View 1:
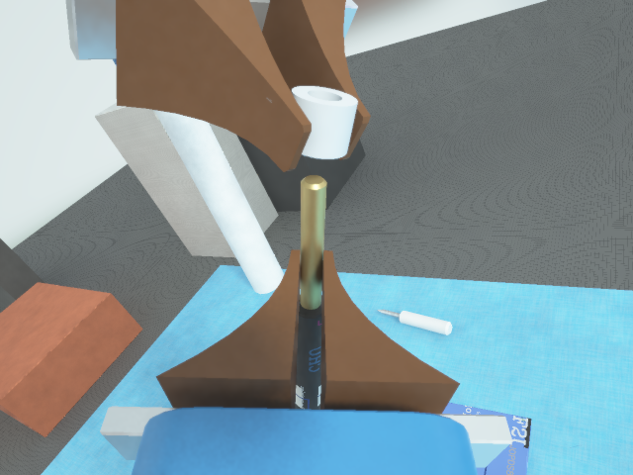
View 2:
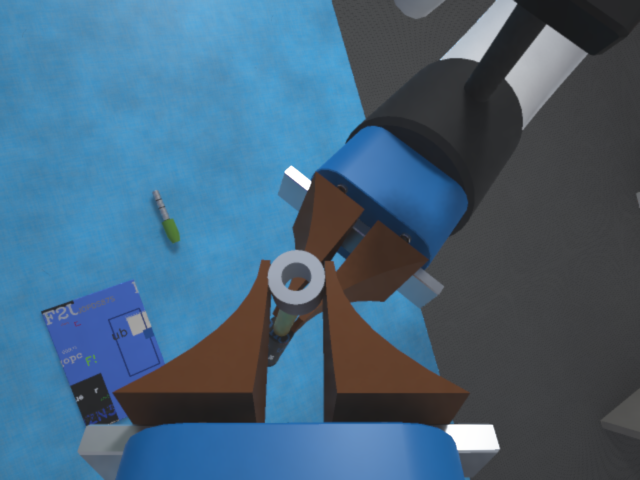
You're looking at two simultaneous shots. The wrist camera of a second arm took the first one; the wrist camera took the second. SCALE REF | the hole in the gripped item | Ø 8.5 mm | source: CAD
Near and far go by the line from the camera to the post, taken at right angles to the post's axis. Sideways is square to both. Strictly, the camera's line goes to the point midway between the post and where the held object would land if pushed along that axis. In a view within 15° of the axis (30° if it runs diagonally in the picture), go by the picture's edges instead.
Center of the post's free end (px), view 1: (313, 179)
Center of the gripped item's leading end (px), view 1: (316, 147)
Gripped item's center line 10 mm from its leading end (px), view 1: (322, 108)
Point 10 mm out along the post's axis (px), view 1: (314, 145)
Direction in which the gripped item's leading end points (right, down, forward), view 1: [-0.16, 0.83, 0.53]
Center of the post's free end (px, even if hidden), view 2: (294, 300)
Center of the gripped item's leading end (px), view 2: (297, 290)
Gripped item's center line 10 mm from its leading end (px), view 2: (296, 280)
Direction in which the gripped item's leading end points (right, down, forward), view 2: [-0.01, 0.40, 0.92]
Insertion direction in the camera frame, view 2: [-0.17, 0.38, 0.91]
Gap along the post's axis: 9.8 mm
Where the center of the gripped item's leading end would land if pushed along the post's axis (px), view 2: (294, 298)
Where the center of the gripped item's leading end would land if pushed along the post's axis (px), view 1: (315, 180)
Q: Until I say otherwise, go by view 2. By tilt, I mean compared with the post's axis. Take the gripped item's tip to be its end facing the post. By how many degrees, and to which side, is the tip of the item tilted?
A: 9° to the right
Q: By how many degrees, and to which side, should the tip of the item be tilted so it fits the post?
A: 9° to the left
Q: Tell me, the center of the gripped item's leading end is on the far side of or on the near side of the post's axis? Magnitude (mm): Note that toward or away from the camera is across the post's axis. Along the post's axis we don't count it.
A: Far side, 0.5 mm
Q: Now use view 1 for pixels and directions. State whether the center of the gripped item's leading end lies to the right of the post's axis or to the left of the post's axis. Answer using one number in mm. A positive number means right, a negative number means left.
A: 0.4
